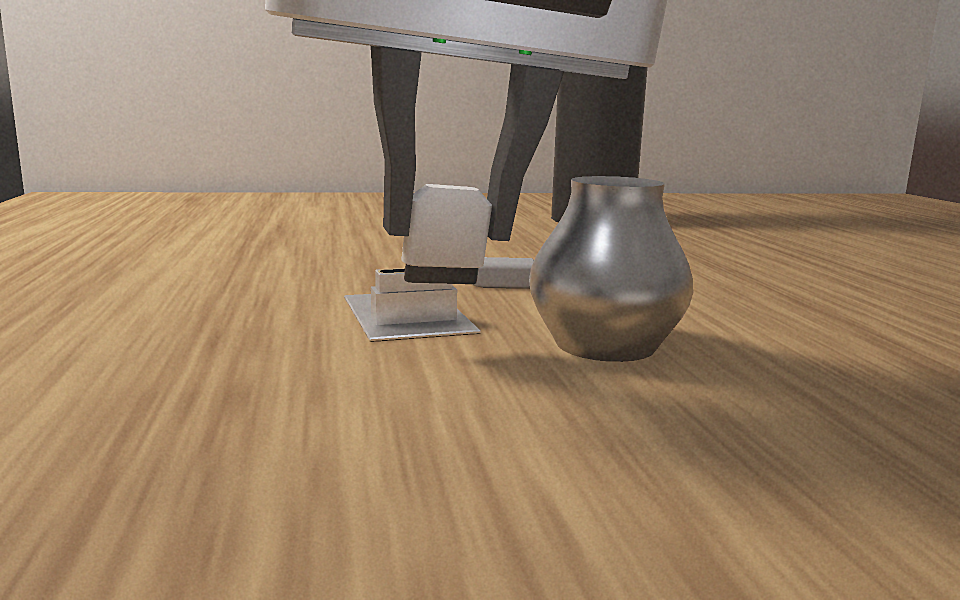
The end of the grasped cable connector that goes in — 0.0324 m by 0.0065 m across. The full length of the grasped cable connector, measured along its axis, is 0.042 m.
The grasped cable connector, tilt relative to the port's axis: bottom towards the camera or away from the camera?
away
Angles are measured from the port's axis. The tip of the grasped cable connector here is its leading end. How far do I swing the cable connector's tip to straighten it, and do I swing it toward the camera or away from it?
4°, toward the camera
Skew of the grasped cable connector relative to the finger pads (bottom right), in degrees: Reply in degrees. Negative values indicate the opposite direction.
0
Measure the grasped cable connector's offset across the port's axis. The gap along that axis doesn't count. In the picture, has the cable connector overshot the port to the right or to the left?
It has overshot to the right.
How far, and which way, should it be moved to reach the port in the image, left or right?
12.2 mm left
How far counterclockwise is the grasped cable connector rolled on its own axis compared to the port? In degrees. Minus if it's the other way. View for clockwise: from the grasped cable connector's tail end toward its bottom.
0
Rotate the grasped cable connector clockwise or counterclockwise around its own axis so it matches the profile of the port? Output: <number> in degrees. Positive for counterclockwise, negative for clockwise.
0
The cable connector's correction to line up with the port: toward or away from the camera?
Away
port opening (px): [414, 270]
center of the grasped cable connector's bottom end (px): [440, 281]
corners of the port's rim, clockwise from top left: [378, 270], [444, 266], [448, 270], [381, 273]
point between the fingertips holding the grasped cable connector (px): [446, 233]
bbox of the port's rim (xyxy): [378, 266, 448, 273]
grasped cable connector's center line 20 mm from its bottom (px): [446, 236]
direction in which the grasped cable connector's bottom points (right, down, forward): [-0.13, 0.94, 0.33]
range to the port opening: 36.9 cm
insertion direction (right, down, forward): [-0.03, 0.96, 0.26]
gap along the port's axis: 4.3 mm
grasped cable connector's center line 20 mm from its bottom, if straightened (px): [441, 235]
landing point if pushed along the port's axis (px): [440, 290]
